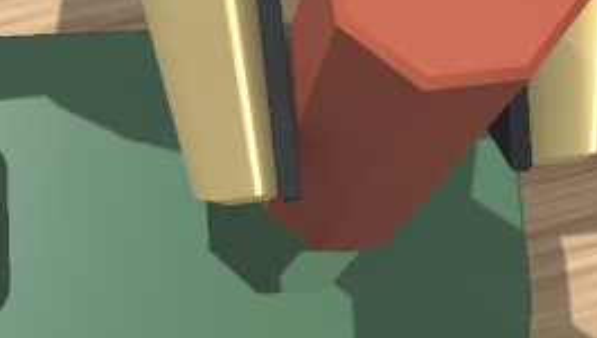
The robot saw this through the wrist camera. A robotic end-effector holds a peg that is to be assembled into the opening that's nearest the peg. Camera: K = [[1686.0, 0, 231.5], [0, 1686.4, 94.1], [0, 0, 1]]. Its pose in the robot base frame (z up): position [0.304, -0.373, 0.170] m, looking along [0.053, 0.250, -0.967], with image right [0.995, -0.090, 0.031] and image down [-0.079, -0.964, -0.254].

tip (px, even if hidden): (338, 171)

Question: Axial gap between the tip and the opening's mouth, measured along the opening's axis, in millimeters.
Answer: Hard to tell from nearly end-on: roughly 0 to 15 mm. A look from the side would settle it.

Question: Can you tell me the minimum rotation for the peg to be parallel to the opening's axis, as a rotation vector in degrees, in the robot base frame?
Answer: [-1, -1, 0]

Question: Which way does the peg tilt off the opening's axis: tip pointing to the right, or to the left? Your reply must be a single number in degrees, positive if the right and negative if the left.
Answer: -1
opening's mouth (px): (286, 213)

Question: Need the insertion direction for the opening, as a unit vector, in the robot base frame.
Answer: [0.00, 0.00, -1.00]

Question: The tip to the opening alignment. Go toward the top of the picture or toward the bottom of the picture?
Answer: down
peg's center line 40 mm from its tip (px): (407, 48)
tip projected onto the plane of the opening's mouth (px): (329, 192)
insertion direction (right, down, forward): [-0.03, 0.25, 0.97]
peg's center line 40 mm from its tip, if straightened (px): (398, 36)

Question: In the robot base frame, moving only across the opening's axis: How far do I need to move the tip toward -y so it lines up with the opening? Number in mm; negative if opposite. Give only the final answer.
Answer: 2

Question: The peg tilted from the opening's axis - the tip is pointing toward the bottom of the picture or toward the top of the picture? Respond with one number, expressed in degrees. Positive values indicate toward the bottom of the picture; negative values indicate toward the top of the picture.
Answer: -1

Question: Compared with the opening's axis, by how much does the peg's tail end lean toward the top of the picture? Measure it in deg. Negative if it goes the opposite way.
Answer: -1
